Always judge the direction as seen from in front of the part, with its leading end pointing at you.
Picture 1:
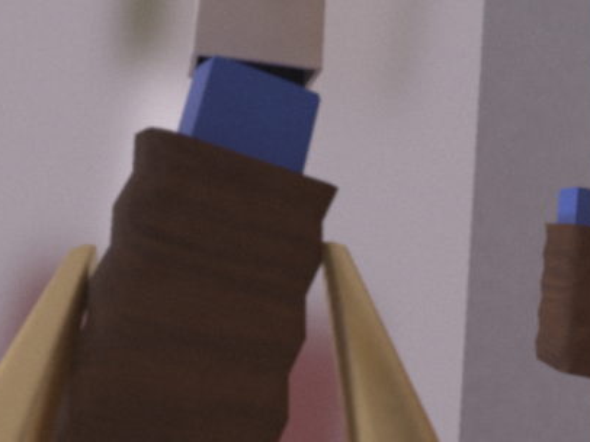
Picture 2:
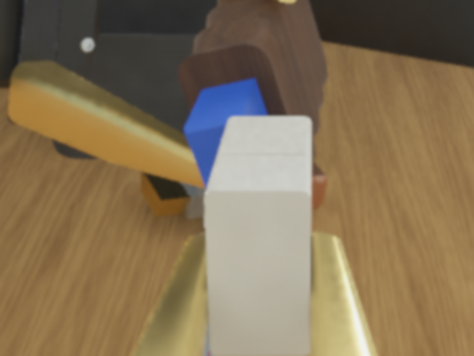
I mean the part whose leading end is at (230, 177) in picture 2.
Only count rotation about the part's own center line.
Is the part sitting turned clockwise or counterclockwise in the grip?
counterclockwise

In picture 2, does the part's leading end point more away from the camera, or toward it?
toward
